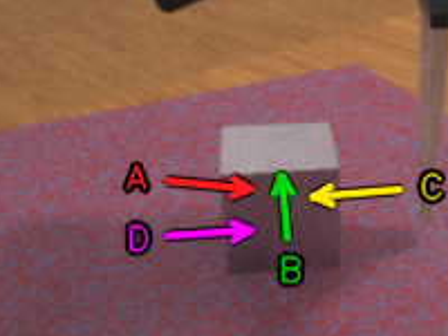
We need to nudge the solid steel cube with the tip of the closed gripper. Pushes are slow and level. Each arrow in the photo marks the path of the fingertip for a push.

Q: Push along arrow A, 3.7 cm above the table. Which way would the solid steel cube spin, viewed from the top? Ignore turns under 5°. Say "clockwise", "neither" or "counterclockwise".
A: counterclockwise
